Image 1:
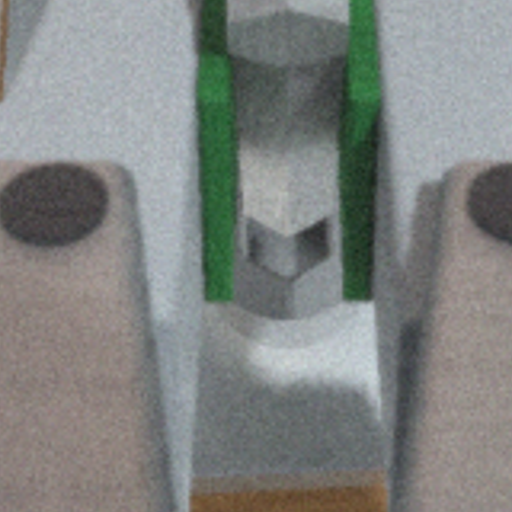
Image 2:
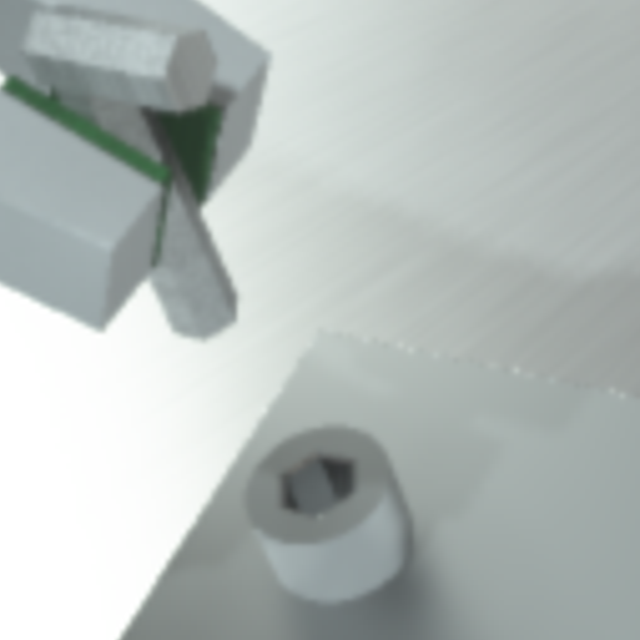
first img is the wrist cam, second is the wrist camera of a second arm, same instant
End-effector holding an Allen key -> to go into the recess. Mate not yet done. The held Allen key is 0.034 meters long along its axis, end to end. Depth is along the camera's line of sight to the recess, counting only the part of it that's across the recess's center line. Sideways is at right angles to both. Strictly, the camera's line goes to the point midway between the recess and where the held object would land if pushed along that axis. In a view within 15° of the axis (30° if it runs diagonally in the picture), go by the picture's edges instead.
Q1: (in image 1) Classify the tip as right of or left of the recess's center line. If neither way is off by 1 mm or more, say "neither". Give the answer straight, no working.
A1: neither
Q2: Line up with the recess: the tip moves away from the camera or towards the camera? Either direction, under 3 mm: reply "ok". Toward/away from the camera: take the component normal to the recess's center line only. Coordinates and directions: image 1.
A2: Away
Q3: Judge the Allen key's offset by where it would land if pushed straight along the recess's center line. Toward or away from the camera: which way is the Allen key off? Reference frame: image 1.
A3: Toward the camera
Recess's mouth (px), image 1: (287, 231)
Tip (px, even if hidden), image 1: (287, 190)
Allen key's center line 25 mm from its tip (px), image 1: (287, 29)
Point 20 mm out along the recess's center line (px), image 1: (287, 140)
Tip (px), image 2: (207, 317)
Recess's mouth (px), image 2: (317, 484)
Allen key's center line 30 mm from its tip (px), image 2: (86, 59)
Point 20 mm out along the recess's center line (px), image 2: (254, 343)
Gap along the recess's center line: 0.0220 m
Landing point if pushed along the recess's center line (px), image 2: (279, 473)
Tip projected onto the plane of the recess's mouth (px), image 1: (287, 284)
